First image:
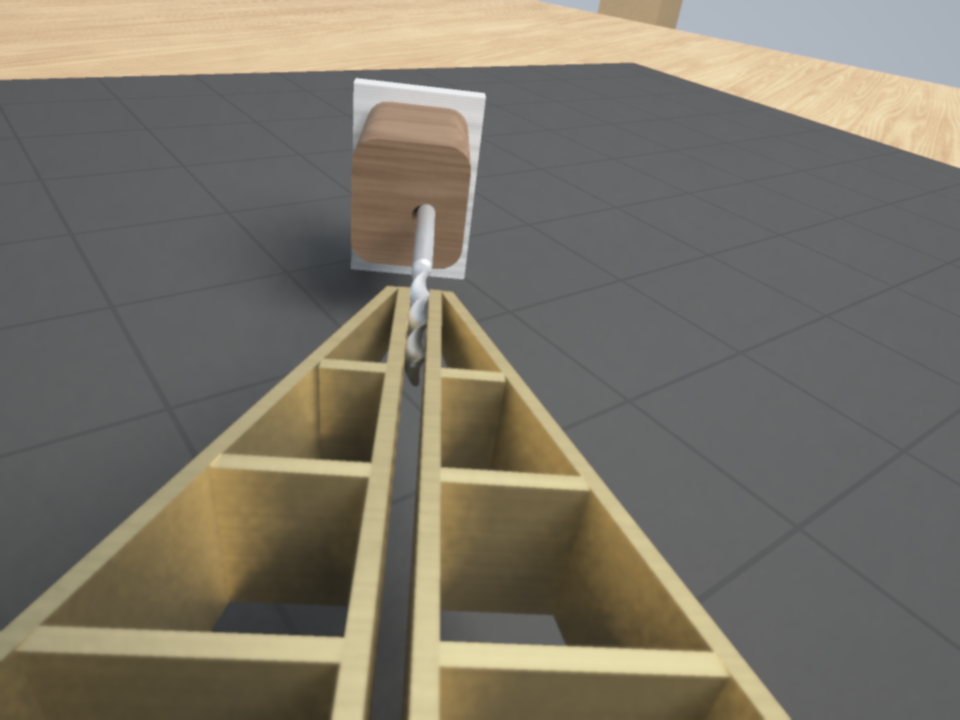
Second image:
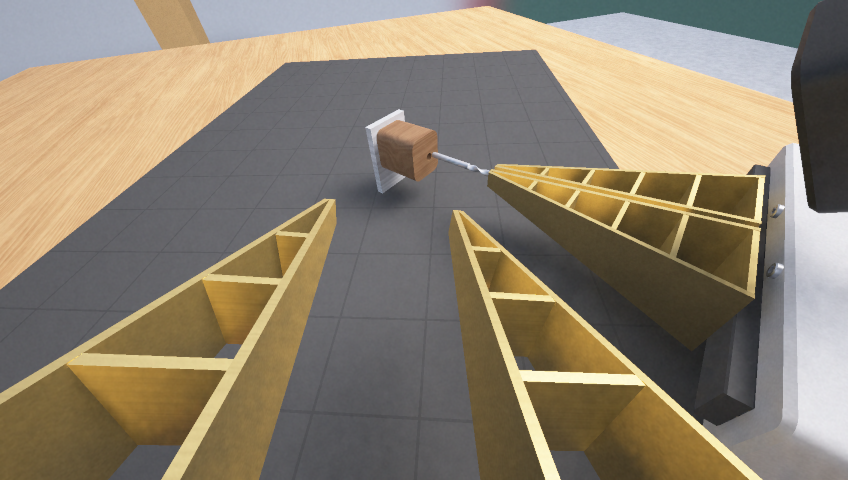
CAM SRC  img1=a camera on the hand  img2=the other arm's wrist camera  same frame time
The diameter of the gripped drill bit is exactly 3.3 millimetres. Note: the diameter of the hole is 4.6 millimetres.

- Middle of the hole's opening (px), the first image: (423, 216)
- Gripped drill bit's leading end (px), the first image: (426, 211)
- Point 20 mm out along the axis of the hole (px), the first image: (419, 260)
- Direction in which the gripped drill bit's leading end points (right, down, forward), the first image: [-0.03, -0.57, 0.82]
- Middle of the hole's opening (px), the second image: (429, 156)
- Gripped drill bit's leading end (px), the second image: (433, 154)
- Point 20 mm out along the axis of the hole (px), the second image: (457, 166)
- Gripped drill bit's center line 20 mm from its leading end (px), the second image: (461, 164)
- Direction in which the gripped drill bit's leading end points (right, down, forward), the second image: [-0.78, -0.40, 0.48]
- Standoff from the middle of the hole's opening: 3 mm
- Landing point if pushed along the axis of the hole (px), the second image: (429, 153)
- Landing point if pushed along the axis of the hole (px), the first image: (426, 206)

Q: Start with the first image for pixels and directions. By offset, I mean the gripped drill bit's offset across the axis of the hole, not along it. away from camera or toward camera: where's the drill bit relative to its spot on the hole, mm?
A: toward camera, 2 mm

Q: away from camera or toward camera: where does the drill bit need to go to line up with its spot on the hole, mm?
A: away from camera, 2 mm

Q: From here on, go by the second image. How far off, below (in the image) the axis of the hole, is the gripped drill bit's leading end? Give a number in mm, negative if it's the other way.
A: -2

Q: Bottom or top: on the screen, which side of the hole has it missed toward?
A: top
